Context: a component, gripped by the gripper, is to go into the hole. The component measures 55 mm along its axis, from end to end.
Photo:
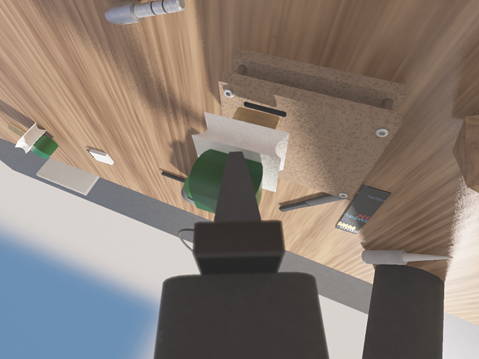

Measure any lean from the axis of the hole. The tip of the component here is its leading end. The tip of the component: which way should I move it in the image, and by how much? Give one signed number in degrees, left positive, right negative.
-1.9°
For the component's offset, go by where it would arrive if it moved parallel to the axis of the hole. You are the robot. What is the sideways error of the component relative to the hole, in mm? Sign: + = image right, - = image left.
-1.9 mm
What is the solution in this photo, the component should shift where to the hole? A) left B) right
B
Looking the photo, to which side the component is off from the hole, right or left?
Left
